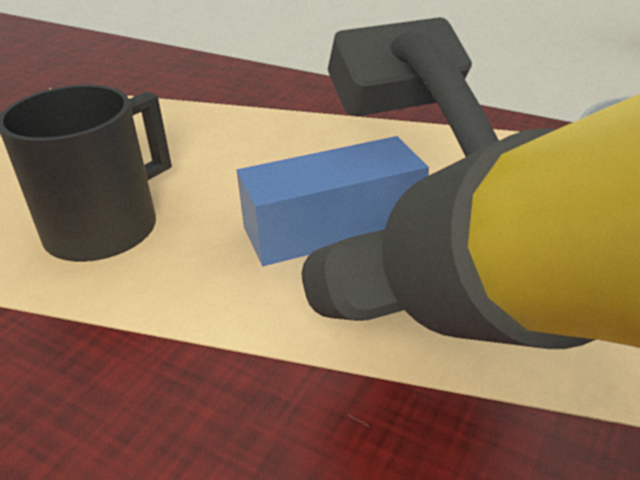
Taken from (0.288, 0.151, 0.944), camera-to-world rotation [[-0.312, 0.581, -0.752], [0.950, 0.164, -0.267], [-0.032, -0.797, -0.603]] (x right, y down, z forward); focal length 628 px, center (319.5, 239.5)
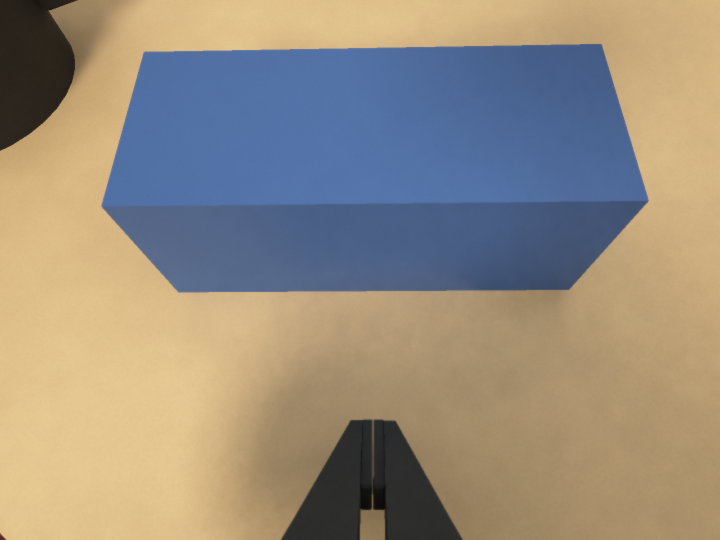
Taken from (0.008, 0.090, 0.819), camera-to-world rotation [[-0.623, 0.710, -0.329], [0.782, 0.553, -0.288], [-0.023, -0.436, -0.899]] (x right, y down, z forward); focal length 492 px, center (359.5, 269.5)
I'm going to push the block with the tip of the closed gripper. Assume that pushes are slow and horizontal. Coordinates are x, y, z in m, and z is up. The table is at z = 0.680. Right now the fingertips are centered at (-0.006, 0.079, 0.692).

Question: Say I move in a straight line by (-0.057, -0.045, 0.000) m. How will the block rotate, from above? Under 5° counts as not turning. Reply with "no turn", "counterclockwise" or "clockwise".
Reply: no turn

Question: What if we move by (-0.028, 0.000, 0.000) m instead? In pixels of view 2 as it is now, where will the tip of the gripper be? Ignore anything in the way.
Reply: (436, 345)

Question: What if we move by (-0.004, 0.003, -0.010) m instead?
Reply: (392, 429)
